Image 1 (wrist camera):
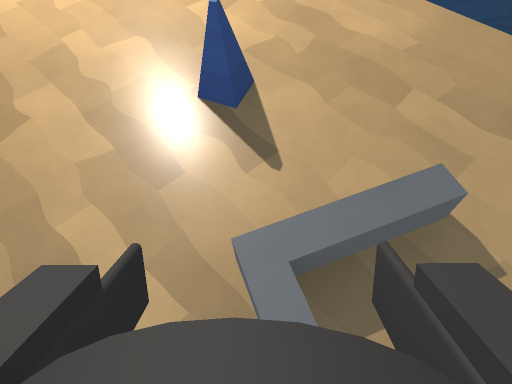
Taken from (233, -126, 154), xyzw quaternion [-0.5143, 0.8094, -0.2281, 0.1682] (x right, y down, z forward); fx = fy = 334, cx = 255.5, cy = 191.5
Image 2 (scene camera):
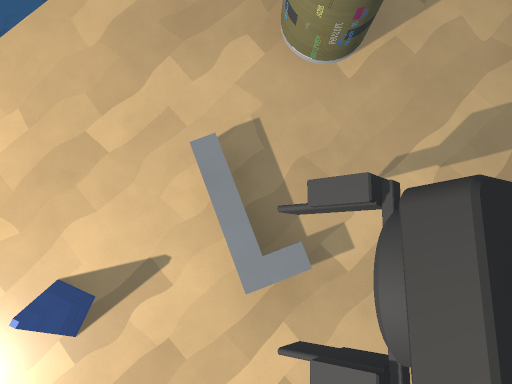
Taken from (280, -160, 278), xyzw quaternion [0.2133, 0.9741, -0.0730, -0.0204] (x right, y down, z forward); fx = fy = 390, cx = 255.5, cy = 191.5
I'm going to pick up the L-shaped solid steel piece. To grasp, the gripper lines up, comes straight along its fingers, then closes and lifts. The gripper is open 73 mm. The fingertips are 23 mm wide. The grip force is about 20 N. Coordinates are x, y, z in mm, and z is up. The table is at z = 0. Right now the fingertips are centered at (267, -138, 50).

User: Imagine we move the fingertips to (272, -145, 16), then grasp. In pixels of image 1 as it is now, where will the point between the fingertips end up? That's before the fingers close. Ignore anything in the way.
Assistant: (272, 282)

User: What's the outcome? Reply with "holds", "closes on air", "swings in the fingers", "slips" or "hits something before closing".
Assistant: holds

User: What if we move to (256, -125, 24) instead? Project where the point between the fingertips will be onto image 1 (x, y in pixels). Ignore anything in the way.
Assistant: (241, 338)

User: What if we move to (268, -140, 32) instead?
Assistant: (263, 283)

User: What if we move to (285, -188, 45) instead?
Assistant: (356, 184)
